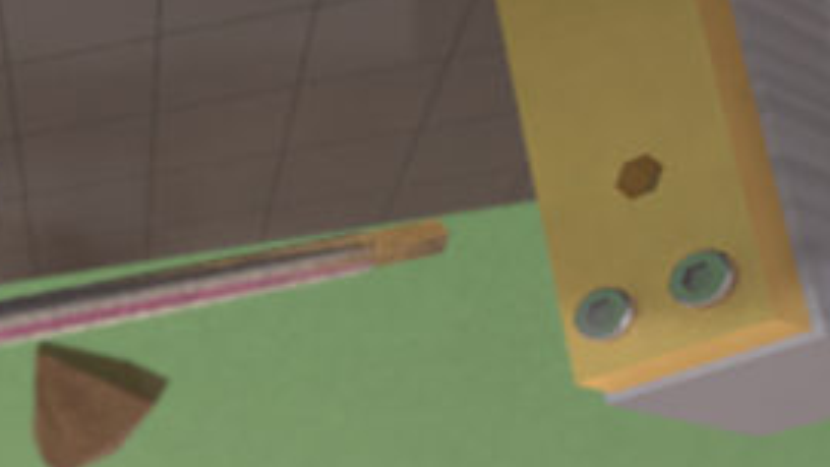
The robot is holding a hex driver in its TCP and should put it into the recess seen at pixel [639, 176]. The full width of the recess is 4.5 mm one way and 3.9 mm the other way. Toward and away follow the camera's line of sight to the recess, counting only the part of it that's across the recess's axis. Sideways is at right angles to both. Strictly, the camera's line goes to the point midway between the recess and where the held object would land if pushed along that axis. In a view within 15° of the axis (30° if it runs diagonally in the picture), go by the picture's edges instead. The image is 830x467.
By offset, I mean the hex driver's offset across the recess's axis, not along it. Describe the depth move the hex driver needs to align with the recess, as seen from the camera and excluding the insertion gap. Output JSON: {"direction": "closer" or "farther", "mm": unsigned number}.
{"direction": "closer", "mm": 13.1}
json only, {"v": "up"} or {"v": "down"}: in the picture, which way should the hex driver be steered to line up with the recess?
{"v": "up"}
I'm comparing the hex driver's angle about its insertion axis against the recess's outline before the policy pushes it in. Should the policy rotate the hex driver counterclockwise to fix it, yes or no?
Yes.
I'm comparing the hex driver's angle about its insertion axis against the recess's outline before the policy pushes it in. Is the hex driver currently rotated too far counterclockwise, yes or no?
No.
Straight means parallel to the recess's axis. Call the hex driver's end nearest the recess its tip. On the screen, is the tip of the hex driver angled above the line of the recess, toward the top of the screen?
Yes
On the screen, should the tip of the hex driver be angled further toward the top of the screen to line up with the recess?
No
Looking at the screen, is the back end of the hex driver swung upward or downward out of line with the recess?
downward
